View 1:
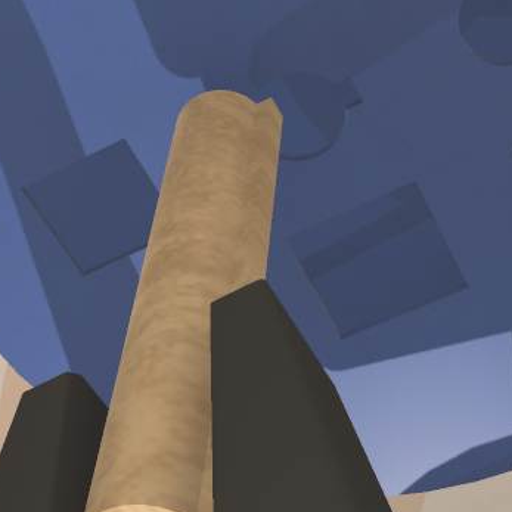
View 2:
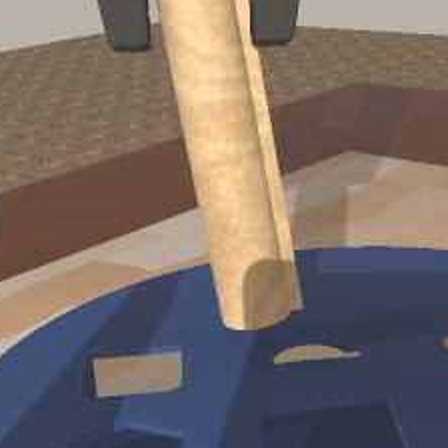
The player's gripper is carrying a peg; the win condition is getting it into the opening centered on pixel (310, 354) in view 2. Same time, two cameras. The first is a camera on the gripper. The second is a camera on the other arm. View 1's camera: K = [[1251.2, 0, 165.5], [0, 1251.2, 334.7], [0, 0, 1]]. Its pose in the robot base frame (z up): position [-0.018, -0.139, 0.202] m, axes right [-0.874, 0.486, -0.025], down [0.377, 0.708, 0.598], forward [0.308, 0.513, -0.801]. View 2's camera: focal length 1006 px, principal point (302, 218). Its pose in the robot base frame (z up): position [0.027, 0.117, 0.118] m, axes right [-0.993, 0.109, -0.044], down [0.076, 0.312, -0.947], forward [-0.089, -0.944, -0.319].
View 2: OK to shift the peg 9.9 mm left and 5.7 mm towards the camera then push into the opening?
Not yet. That move goes the wrong way. Swing the peg's rear end 7° right, pivoting on its tip. Move the peg 9.9 mm right and 5.7 mm towards the camera. Then guide it straight in.
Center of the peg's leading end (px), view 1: (222, 131)
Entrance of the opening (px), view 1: (297, 117)
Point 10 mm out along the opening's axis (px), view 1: (301, 149)
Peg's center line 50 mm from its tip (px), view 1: (182, 356)
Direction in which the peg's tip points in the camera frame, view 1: [0.13, -0.64, 0.76]
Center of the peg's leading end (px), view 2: (257, 313)
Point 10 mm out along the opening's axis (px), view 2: (308, 306)
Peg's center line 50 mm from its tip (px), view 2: (207, 61)
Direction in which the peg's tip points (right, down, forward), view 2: [0.16, 0.93, 0.33]
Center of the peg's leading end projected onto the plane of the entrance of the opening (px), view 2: (258, 344)
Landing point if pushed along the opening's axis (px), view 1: (221, 111)
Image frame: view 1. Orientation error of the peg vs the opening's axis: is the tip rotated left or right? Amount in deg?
Right, 6°
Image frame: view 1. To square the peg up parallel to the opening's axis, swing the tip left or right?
Left
